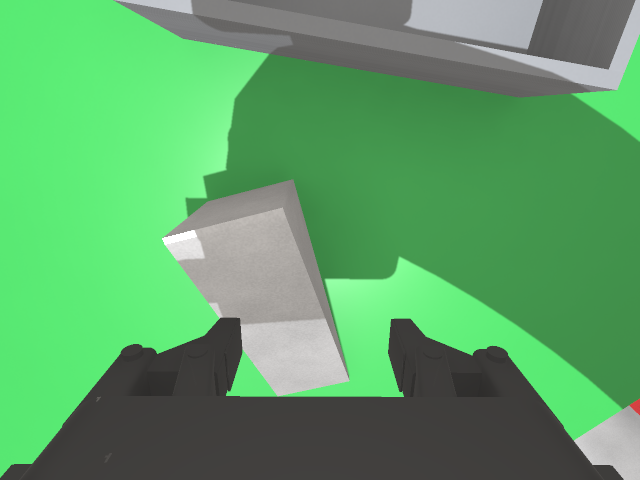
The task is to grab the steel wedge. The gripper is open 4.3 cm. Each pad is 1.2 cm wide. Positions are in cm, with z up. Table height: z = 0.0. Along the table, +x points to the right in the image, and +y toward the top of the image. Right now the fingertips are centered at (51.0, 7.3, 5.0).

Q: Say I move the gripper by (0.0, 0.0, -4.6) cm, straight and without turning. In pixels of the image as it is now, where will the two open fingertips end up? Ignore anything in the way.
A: (263, 269) and (368, 270)

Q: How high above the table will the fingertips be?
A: 0.5 cm

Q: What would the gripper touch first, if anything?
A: The steel wedge
